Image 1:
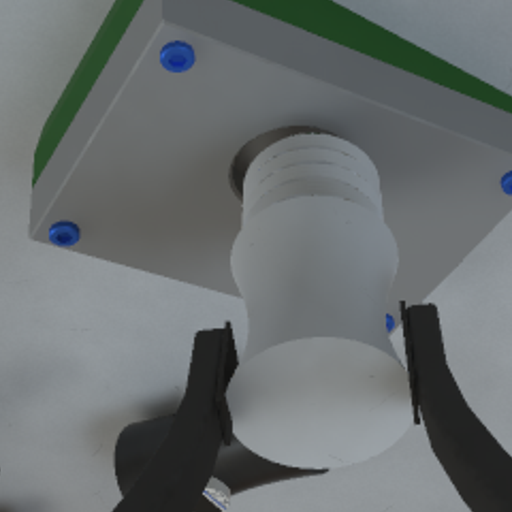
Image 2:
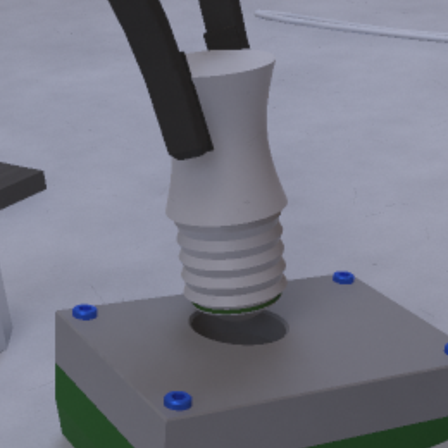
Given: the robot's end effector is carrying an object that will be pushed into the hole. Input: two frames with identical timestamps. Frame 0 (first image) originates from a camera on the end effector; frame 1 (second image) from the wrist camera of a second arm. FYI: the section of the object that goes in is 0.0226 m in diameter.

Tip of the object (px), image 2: [238, 314]
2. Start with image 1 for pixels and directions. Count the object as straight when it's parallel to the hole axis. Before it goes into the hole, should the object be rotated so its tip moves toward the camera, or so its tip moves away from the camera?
It should be rotated so its tip moves toward the camera.
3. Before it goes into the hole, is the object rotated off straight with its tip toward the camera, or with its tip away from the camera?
It's rotated with its tip away from the camera.
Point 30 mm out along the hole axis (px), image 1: [309, 290]
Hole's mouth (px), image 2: [239, 324]
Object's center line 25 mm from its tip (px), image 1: [314, 249]
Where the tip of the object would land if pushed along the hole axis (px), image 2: [238, 317]
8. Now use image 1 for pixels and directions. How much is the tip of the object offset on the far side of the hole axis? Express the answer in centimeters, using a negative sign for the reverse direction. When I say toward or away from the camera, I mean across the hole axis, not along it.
-0.19
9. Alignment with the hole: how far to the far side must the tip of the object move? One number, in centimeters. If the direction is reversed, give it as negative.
0.19
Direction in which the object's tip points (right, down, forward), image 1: [-0.03, -0.60, 0.80]
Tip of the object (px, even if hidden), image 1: [310, 166]
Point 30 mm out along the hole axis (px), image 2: [248, 208]
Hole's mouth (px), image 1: [292, 172]
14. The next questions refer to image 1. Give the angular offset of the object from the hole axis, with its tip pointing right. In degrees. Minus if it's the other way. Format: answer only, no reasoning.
4.2
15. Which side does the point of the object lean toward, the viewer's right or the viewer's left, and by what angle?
The viewer's right, 4.2°
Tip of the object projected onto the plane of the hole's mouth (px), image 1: [310, 163]
